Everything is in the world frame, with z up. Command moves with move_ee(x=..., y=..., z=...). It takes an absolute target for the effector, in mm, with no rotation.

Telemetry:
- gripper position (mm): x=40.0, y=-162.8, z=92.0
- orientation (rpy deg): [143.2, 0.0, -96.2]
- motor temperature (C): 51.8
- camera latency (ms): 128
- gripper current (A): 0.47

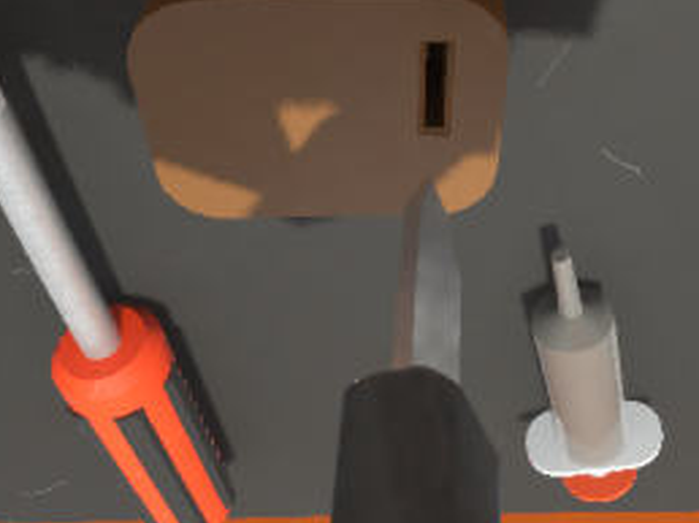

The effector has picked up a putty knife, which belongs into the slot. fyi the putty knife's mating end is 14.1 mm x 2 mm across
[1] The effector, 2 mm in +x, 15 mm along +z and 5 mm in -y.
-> move_ee(x=42.0, y=-167.8, z=107.0)
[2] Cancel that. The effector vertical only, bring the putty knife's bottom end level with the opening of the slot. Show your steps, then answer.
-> Now at x=40.0, y=-162.8, z=92.0
Move by x=0.0, y=0.0, z=-22.4
x: 40.0 + 0.0 = 40.0
y: -162.8 + 0.0 = -162.8
z: 92.0 - 22.4 = 69.6
Answer: move_ee(x=40.0, y=-162.8, z=69.6)
